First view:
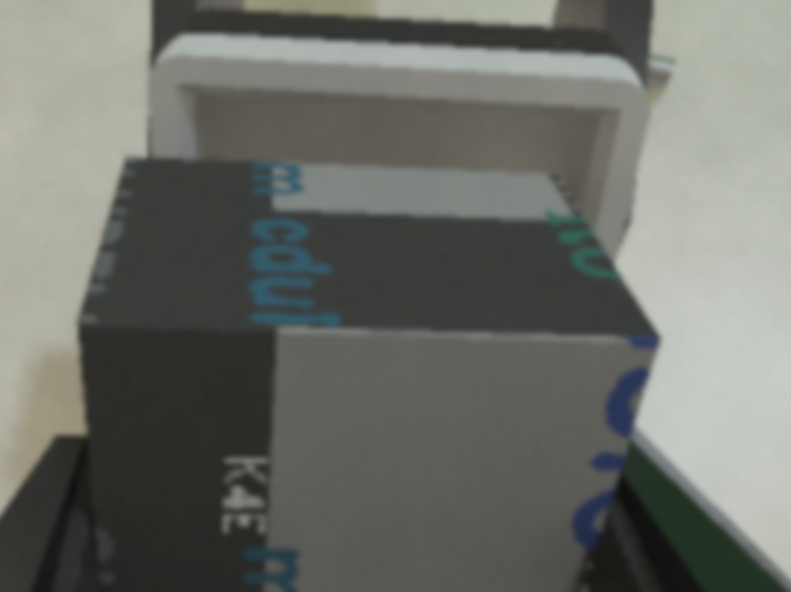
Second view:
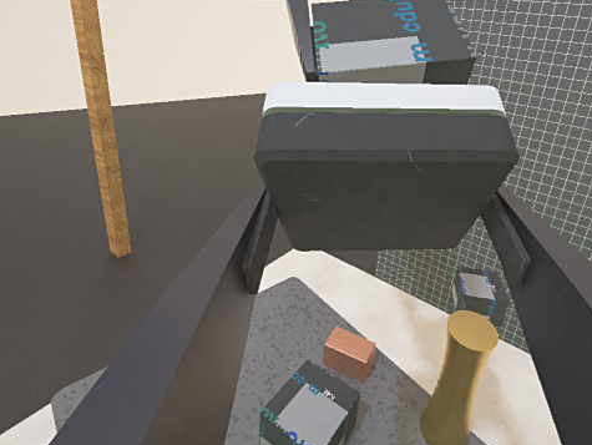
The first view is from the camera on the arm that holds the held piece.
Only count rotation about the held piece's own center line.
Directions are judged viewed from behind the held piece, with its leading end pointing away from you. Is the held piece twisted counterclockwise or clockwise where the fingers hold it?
Clockwise
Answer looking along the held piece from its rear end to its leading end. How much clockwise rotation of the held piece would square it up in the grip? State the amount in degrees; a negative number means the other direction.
-2.3
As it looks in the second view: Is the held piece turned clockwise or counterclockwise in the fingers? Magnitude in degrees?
2.3° counterclockwise
